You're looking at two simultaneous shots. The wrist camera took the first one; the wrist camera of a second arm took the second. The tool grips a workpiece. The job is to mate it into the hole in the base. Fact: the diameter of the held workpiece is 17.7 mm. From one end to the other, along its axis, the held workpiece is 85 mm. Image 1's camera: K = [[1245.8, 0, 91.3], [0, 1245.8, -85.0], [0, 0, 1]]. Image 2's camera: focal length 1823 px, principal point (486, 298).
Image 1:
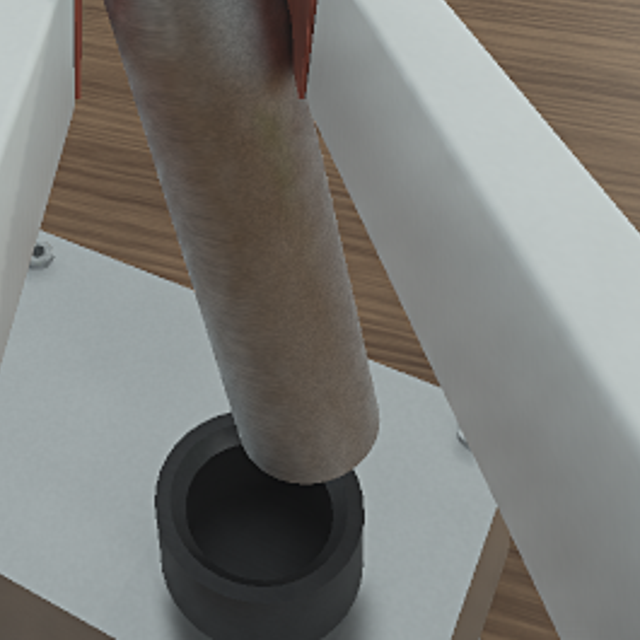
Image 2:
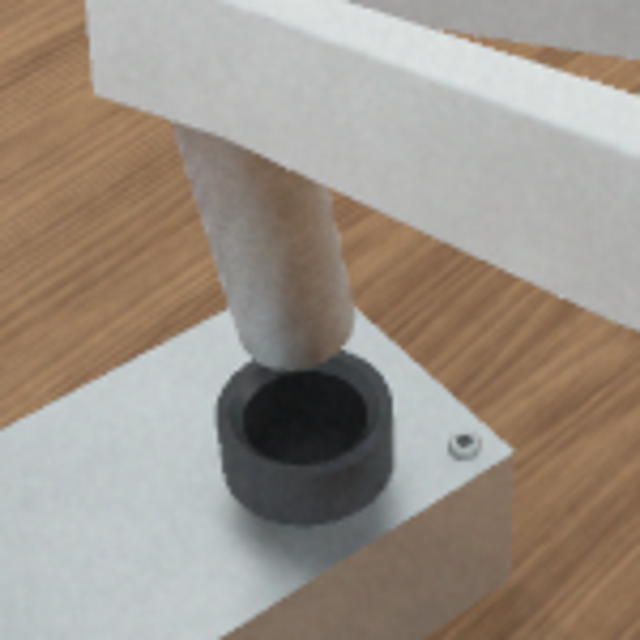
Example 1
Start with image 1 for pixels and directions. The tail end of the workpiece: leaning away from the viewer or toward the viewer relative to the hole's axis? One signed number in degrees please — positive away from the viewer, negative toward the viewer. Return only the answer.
1

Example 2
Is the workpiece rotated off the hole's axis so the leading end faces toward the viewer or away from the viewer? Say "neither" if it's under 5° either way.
neither

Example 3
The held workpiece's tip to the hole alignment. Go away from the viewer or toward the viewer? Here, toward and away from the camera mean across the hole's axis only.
toward

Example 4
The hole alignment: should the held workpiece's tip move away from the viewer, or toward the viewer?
toward
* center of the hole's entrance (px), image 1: (258, 499)
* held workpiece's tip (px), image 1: (308, 419)
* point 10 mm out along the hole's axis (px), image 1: (256, 451)
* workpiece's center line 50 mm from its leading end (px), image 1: (226, 116)
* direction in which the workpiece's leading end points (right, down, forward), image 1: [0.26, 0.84, 0.48]
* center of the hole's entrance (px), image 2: (304, 408)
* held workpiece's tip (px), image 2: (296, 321)
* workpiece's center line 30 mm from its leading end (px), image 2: (261, 188)
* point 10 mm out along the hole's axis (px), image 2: (300, 362)
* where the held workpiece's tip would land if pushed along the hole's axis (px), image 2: (301, 371)
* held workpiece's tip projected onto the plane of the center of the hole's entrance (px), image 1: (308, 471)
